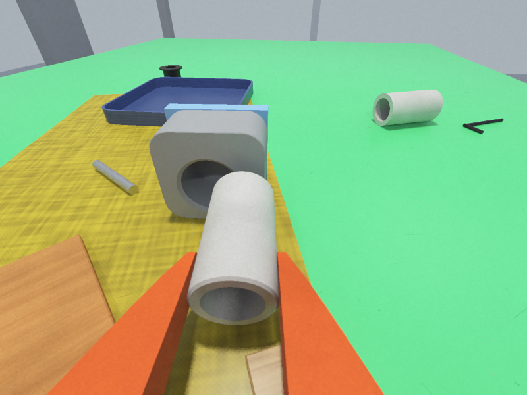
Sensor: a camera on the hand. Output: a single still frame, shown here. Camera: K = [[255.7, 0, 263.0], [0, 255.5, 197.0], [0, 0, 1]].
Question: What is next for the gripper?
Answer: Swing the grasped component's rear end 3° left, pivoting on its tip. Shift the grasped component 18.8 mm left and 6.0 mm away from the camera. Then push it straight in.
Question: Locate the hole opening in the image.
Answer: (209,187)
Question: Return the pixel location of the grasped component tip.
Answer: (243,196)
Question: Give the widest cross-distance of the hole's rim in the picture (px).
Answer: 60
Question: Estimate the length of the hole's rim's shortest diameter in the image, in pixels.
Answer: 46
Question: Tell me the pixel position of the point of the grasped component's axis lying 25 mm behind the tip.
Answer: (240,232)
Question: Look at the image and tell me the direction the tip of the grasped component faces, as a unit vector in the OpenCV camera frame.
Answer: [0.00, -0.64, 0.77]
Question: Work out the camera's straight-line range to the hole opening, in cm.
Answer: 14.5 cm
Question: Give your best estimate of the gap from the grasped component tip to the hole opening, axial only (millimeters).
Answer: 8.0
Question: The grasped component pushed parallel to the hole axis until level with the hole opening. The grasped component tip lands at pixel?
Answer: (244,188)
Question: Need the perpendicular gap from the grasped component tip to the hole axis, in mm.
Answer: 19.7
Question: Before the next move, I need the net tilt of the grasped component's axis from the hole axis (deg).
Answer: 3
